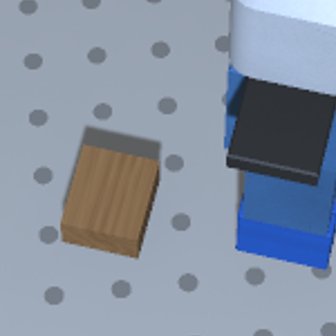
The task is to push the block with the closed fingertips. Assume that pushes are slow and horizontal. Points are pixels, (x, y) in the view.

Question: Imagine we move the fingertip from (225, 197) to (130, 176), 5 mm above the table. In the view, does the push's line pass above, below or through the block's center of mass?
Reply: Above it

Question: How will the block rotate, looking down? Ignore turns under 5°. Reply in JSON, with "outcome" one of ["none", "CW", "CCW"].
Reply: {"outcome": "CCW"}
